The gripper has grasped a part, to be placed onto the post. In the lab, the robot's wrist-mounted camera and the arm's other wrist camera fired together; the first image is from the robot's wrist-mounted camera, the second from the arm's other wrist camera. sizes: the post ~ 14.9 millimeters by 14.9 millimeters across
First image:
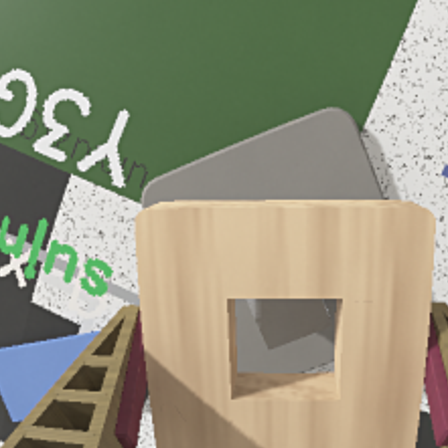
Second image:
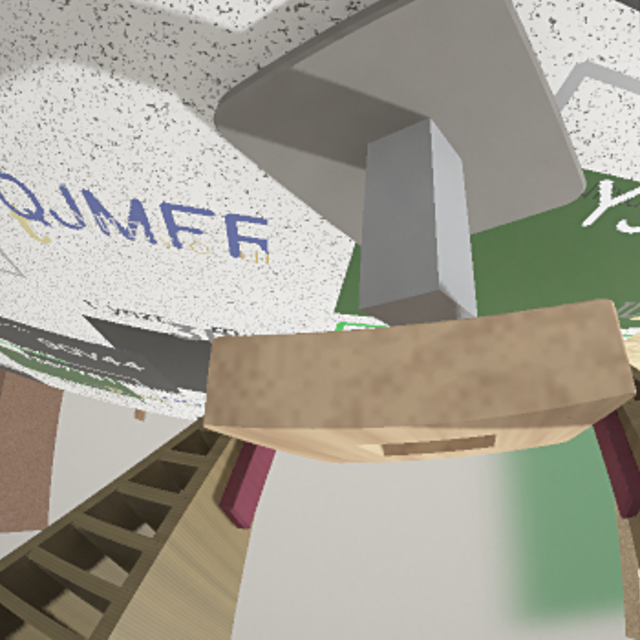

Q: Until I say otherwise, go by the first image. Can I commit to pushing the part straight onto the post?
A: Not yet. Turn the part 22° counterclockwise, as seen from its rear end. Then push it straight on.
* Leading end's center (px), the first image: (285, 328)
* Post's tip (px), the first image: (288, 308)
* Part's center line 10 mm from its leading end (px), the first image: (285, 349)
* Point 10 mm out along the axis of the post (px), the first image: (289, 323)
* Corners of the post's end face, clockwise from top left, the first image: (242, 289), (308, 264), (332, 326), (268, 350)
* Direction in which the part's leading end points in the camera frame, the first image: [0.03, -0.18, 0.98]
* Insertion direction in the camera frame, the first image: [0.00, -0.16, 0.99]
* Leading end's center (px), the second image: (426, 378)
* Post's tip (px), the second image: (420, 314)
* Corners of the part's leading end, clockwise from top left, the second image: (205, 335), (617, 294), (557, 390), (328, 412)
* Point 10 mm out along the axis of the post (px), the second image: (422, 371)
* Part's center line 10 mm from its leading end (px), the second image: (431, 439)
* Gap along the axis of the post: 11.4 mm
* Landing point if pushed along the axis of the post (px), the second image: (424, 313)
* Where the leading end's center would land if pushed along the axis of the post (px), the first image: (284, 310)
